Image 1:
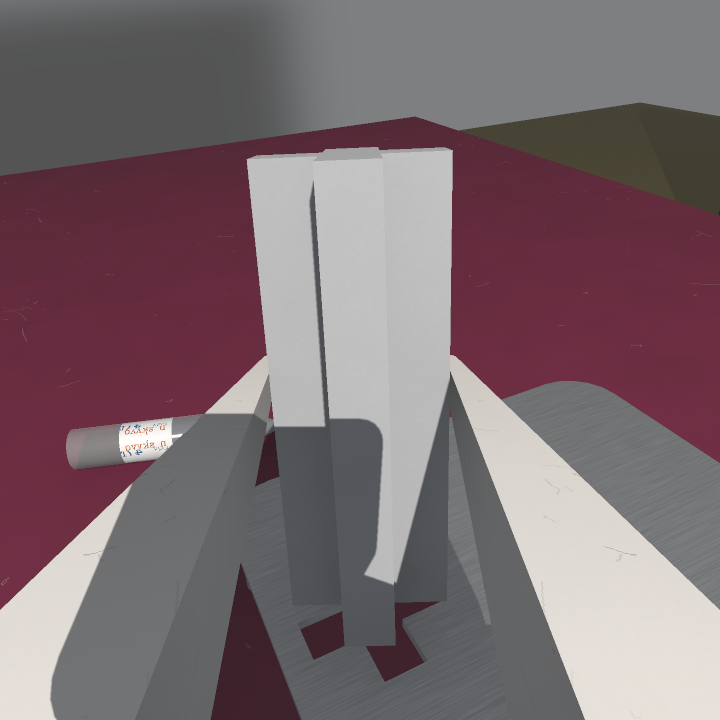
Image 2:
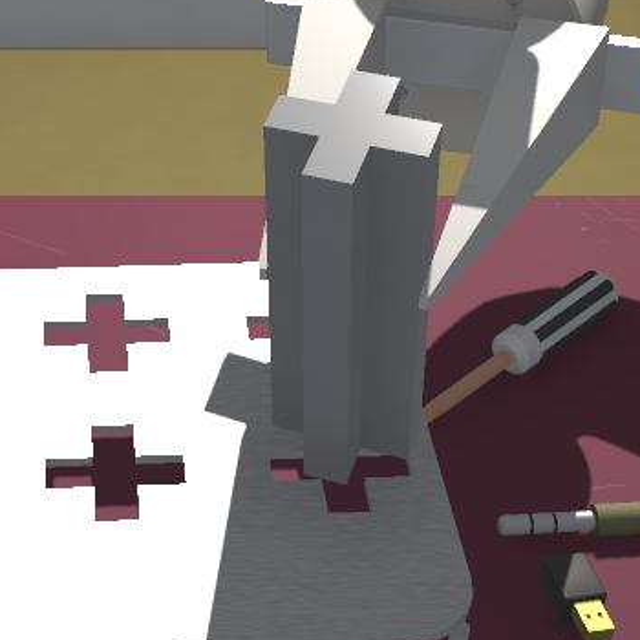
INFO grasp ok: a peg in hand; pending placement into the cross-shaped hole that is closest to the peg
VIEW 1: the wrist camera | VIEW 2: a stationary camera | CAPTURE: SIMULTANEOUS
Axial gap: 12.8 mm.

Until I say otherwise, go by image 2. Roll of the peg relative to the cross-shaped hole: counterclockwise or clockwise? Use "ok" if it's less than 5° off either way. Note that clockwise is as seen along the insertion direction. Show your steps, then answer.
Across its tip, its midline runs from [278, 410] to [414, 443]
Matched to the cross-shaped hole, that would run from [275, 433] to [415, 420]
So it's rolled about 25° clockwise
So: clockwise

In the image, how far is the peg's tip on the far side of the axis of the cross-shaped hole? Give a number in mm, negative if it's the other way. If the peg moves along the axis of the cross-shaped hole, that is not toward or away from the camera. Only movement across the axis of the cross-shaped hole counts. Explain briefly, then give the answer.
Image 2: tip at [345, 426], cross-shaped hole at [340, 463]
Image 1: tip at [369, 586], cross-shaped hole at [372, 611]
Let g be the gap along the axis, d the offset away from image 2's camera, and s the offset to the right in image 2
s ≈ 0.5 mm
In image 2 it looks 10.7 mm out along the axis: 0.74 g + 0.67 d = 10.7
In image 1 it looks 6.1 mm out along the axis: 0.6 g - 0.79 d - 0.13 s = 6.1
Solving: g = 12.8 mm, d = 1.9 mm
So: 1.9

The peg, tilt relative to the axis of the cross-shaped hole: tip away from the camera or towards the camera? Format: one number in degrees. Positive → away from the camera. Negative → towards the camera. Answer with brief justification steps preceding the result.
If it were straight, the peg would be seen about 49° from end-on
It's seen about 40° from end-on
Its top leans 49 - 40 = 9° towards the camera, so its tip points away from the camera
So: 9

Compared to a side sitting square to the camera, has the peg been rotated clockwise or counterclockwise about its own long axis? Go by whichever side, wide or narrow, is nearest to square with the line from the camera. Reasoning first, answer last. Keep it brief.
Across its tip, its midline runs from [278, 410] to [414, 443]
Square to the camera, that would run from [275, 425] to [417, 428]
So it's rolled about 16° clockwise
So: clockwise

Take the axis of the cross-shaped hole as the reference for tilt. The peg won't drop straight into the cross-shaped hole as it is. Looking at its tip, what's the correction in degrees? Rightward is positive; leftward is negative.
-3°

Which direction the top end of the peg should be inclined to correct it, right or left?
It should be inclined to the right.
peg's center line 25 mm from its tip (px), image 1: [366, 509]
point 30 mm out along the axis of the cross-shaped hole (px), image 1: [366, 536]
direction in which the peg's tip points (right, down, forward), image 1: [0.04, 0.93, 0.37]
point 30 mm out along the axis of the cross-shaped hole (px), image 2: [348, 384]
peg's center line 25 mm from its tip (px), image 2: [347, 368]
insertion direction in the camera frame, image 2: [0.00, 0.78, 0.62]
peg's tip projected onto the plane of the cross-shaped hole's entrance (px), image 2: [342, 459]
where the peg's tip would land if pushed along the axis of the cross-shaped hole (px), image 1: [371, 616]

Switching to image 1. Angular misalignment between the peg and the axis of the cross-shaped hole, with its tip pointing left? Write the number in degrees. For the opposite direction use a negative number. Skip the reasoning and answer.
2
